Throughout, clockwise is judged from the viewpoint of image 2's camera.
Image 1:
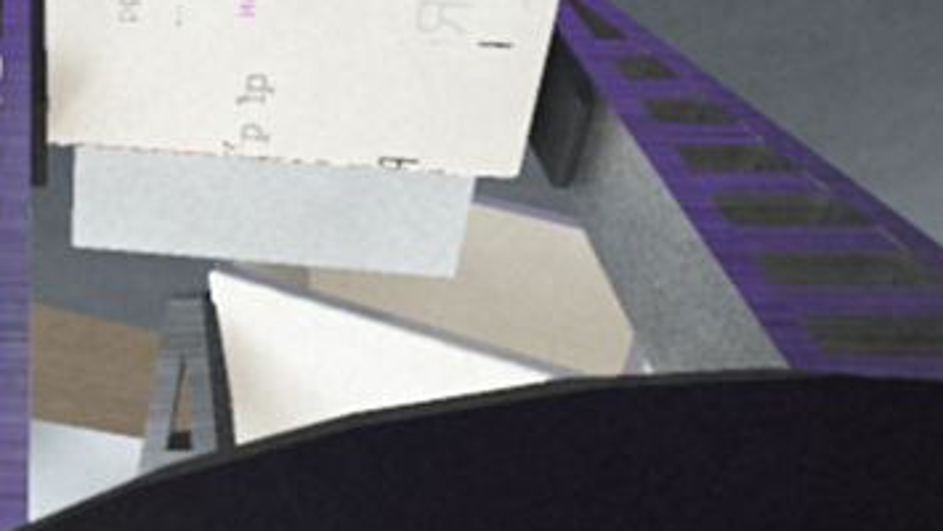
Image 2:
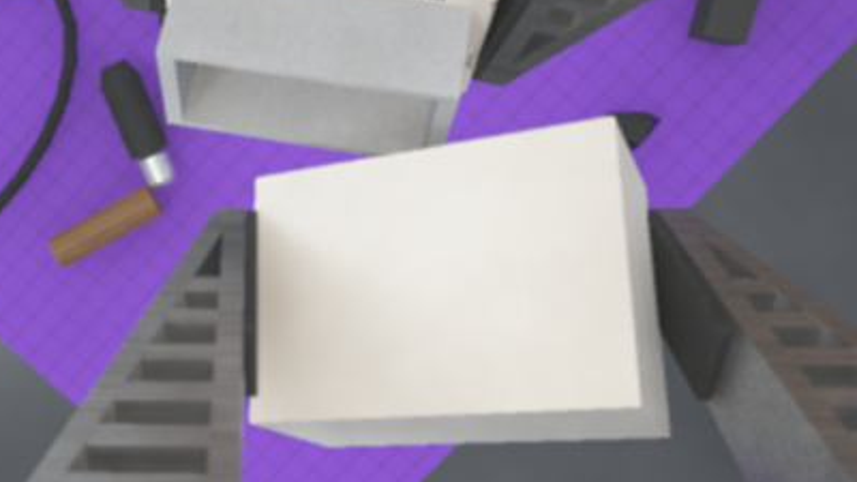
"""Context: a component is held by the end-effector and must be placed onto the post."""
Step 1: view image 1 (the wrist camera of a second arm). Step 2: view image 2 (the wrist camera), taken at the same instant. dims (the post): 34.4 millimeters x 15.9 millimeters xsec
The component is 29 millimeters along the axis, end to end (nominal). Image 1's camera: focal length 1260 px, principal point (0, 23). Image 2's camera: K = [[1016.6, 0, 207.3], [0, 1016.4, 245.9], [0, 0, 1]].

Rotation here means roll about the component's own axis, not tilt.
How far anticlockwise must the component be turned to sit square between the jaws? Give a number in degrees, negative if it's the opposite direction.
-27
